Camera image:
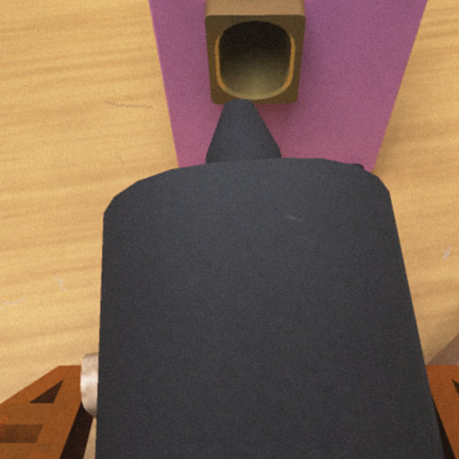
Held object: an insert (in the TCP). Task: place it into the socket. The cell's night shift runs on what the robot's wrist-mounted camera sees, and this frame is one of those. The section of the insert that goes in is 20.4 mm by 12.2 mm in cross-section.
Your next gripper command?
Tilt the insert's rear end 3° to the left, pivoting on its tip. Move the insert 3.0 mm to the right. Then push it straight in.
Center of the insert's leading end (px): (239, 113)
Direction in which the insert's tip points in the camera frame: [-0.09, -0.86, 0.50]
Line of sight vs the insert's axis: 55°

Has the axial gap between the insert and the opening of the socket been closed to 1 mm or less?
No
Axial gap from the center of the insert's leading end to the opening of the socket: 11.4 mm
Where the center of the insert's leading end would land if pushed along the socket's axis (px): (238, 62)
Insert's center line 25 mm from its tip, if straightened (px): (240, 245)
